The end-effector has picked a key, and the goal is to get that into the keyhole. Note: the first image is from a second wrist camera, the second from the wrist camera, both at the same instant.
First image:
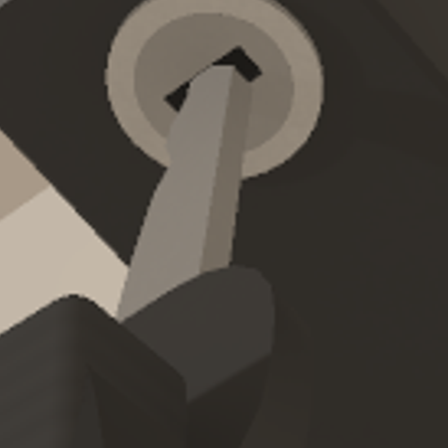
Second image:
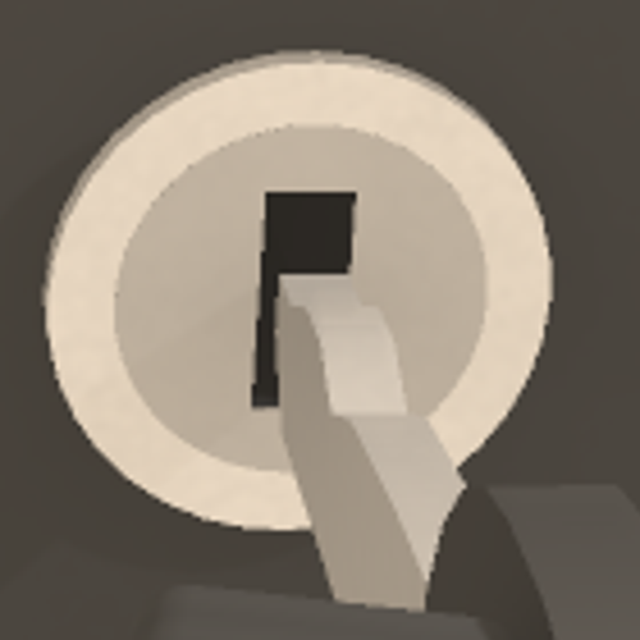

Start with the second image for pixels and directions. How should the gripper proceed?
It's lined up and straight, so push it straight in.
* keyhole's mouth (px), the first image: (213, 85)
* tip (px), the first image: (210, 83)
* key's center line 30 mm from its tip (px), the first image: (167, 310)
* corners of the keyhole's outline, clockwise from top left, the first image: (163, 97), (238, 44), (264, 72), (188, 125)
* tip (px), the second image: (311, 302)
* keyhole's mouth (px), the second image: (303, 301)
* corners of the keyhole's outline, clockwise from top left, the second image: (265, 192), (356, 192), (339, 407), (250, 408)
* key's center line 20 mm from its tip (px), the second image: (404, 552)
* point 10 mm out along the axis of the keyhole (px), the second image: (345, 416)
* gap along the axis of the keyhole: 0.2 mm
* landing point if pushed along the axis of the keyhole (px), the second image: (311, 301)
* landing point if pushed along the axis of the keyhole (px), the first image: (210, 82)
